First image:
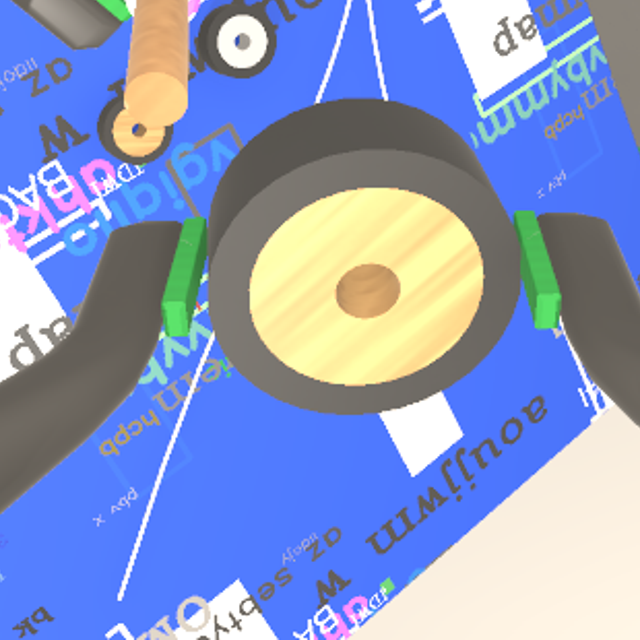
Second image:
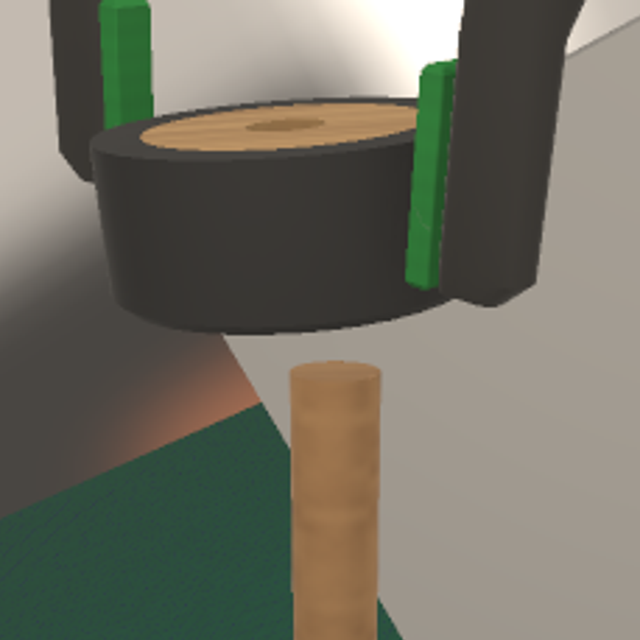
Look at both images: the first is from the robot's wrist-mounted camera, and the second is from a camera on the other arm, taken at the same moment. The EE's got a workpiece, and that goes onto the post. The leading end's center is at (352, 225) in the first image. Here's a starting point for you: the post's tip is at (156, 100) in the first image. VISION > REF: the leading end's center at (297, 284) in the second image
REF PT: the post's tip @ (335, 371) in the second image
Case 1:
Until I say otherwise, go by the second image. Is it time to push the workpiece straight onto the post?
No. Tilt the workpiece's rear end 4° to the right and 5° away from the viewer, pivoting on its leading end. Move the workpiece 0.28 cm to the right and 2.56 cm toward the viewer. Then guide it straight on.
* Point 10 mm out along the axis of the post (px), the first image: (152, 153)
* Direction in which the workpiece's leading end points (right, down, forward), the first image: [-0.15, -0.44, 0.89]
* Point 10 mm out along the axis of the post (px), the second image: (335, 219)
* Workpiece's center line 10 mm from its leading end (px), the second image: (288, 161)
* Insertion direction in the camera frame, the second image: [0.00, 0.90, 0.43]
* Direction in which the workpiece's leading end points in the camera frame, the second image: [0.06, 0.86, 0.50]
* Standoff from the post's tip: 0.16 cm
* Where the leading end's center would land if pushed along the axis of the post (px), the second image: (297, 304)
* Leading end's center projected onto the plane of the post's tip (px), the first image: (350, 216)
